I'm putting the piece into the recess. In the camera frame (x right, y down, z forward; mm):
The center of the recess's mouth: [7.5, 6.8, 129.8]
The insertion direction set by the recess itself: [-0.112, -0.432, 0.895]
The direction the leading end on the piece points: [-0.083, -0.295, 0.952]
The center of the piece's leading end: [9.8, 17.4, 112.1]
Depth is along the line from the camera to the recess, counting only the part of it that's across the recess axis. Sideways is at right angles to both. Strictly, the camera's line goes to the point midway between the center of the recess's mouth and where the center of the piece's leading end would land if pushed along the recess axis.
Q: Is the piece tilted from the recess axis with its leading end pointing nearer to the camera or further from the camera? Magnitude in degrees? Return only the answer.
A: 9° further
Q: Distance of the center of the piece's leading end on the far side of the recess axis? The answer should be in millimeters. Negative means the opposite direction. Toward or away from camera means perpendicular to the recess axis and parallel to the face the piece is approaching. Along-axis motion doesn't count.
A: +1.8
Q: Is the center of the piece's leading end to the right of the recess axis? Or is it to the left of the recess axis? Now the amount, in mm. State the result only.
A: 0.6 mm left
